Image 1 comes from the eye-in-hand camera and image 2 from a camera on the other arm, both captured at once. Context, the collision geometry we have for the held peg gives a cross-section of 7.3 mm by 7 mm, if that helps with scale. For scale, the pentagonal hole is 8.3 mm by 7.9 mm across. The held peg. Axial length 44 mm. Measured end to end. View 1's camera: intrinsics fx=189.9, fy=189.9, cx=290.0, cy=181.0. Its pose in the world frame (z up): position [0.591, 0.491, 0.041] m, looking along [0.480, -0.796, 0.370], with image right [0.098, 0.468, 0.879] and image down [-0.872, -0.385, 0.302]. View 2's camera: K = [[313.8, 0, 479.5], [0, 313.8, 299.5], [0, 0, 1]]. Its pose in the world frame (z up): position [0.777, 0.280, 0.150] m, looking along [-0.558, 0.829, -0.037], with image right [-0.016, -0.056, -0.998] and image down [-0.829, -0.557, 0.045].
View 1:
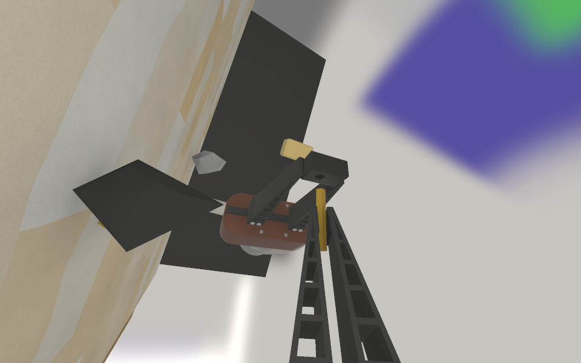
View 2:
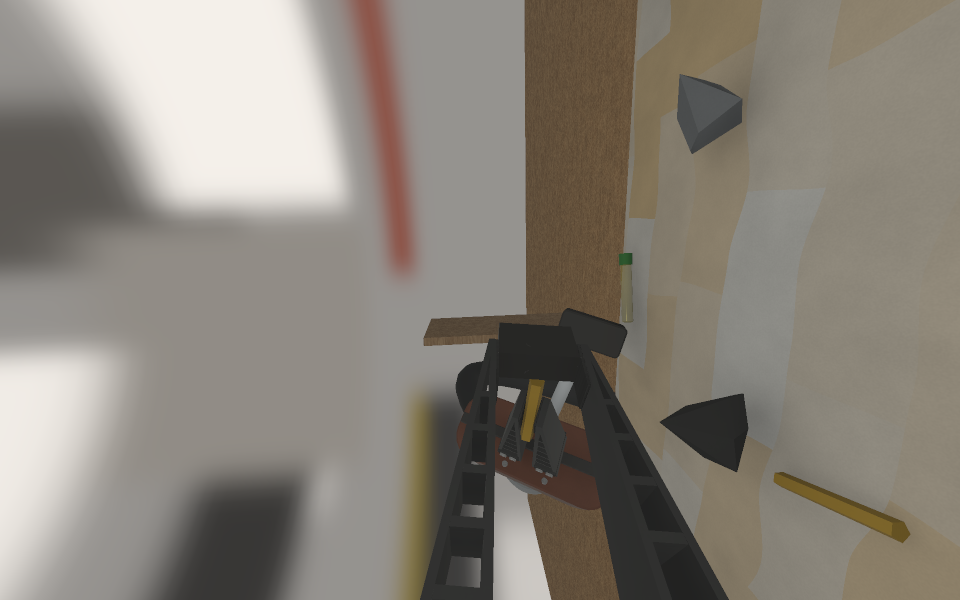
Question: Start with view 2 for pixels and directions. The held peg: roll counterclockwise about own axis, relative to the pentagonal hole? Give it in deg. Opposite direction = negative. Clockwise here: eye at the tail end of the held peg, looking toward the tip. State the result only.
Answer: 13
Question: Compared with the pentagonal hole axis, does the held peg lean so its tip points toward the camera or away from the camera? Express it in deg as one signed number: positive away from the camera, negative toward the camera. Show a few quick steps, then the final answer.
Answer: Tip at [537, 381]
30 mm back along its center line: [529, 420]
If it were straight, that would be at [529, 419]
The difference has a component of 0.6 px toward the camera
At about 1.57 px/mm, that's 0.6 / 1.57 = 0.4 mm
Its tail end leans asin(0.4 / 30) = 1° that way, so its tip points away from the camera
Final answer: 1
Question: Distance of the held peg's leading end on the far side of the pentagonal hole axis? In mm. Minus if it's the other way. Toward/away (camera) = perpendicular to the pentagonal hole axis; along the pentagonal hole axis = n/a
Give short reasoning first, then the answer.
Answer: View 2: tip at [537, 381], pentagonal hole at [542, 363]
View 1: tip at [320, 190], pentagonal hole at [319, 176]
Let g be the gap along the axis, d the offset away from view 2's camera, and s the offset to the right in view 2
s ≈ -0.8 mm
In view 2 it looks 8.9 mm out along the axis: 0.72 g - 0.69 d = 8.9
In view 1 it looks 10.2 mm out along the axis: 0.87 g - 0.47 d - 0.13 s = 10.2
Solving: g = 10.6 mm, d = -1.8 mm
Final answer: -1.8
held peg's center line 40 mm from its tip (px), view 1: [321, 243]
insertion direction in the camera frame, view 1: [0.05, -0.89, 0.46]
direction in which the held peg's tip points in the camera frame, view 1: [0.06, -0.89, 0.45]
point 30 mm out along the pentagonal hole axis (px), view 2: [534, 404]
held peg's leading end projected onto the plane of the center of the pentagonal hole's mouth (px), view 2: [540, 365]
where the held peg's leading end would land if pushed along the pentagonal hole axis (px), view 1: [320, 178]
